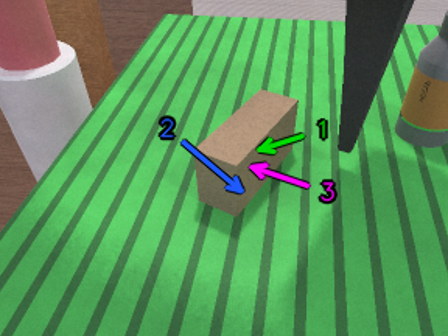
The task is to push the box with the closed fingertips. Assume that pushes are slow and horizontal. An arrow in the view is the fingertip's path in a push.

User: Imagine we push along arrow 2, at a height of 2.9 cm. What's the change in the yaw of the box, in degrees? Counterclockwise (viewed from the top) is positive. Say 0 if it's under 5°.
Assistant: 37
